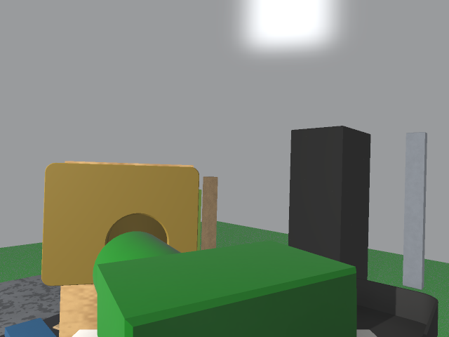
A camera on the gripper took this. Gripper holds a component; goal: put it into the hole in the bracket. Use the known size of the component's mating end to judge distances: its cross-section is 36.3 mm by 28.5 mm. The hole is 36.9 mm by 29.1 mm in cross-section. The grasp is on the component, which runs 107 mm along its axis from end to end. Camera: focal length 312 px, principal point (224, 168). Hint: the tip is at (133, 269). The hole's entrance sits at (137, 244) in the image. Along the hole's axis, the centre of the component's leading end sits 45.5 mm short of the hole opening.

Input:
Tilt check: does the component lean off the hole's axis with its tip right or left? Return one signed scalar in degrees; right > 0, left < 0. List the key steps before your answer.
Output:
Tip at (133, 269)
50 mm back along its center line: (166, 308)
If it were straight, that would be at (122, 316)
The difference has a component of 44.0 px right
At about 3.09 px/mm, that's 44.0 / 3.09 = 14.2 mm
Its tail end leans asin(14.2 / 50) = 16° that way, so its tip points left
=> -16
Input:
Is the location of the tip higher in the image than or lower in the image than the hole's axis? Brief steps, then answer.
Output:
Tip at (133, 269), hole at (137, 244)
Gap along the axis ≈ 45.5 mm
Pushed straight in, it lands at (138, 246)
Its miss has a component of 2.3 px toward the bottom of the picture
Scale that way ≈ 1.6 px/mm
Offset = 2.3 / 1.6 = 1.4 mm
=> lower
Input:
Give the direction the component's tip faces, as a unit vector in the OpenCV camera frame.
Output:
[-0.49, 0.01, 0.87]
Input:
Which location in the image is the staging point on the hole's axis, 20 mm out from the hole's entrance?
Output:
(135, 252)
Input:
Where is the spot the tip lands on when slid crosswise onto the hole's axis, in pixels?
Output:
(132, 266)
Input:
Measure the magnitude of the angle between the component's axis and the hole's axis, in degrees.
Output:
17 deg
